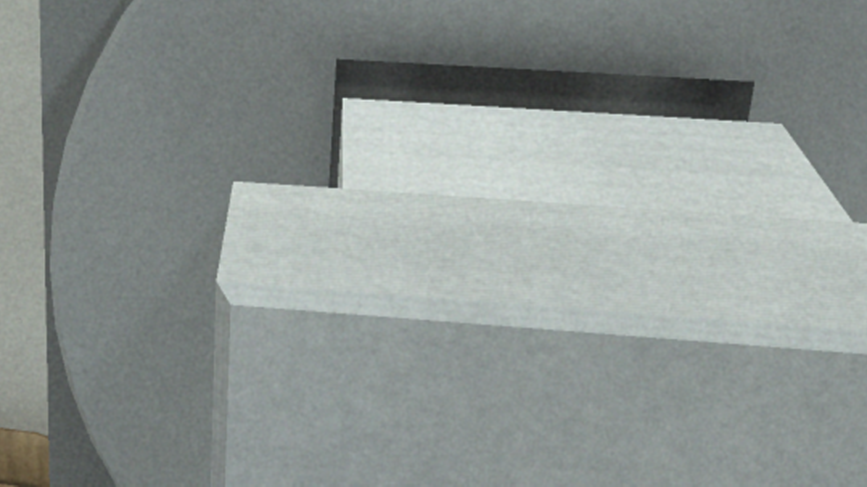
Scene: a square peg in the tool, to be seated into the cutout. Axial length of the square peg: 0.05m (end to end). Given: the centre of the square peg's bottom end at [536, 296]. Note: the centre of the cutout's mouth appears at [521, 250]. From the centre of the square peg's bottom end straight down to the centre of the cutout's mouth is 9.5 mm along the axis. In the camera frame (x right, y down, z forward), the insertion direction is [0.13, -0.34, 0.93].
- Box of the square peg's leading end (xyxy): [321, 98, 781, 482]
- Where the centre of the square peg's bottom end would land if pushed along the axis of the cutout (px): [524, 249]

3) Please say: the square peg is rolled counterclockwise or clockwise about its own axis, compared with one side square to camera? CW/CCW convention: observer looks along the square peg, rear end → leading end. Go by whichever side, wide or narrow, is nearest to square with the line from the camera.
Clockwise
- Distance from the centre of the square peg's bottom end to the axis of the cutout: 0.3 mm
